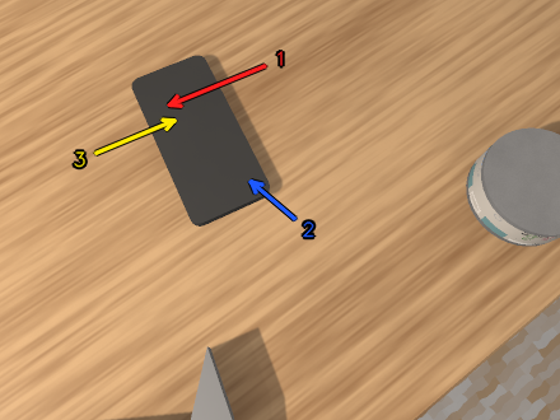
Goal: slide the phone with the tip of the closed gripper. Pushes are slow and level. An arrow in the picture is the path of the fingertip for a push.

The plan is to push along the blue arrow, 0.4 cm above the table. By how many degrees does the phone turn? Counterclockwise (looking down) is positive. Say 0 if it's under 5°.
0
